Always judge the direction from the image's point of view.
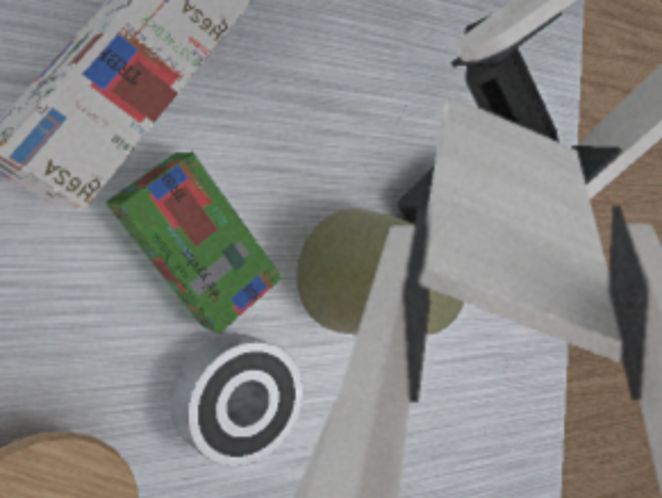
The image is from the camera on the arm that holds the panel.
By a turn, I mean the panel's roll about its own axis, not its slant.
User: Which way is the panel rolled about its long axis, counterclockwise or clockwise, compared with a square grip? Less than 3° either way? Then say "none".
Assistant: clockwise
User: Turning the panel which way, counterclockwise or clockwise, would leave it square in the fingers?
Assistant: counterclockwise
